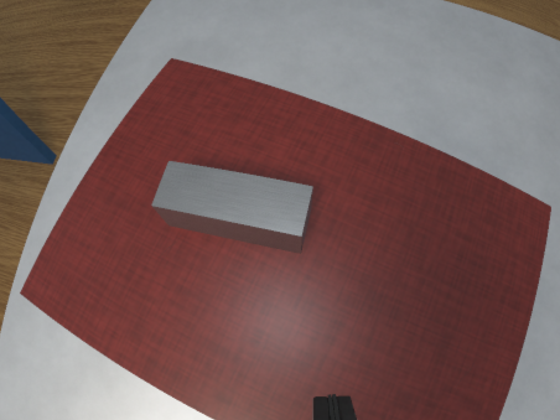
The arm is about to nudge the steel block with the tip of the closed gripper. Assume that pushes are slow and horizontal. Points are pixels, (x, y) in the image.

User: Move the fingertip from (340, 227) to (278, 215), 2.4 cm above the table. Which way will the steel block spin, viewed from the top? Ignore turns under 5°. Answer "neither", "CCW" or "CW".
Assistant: neither
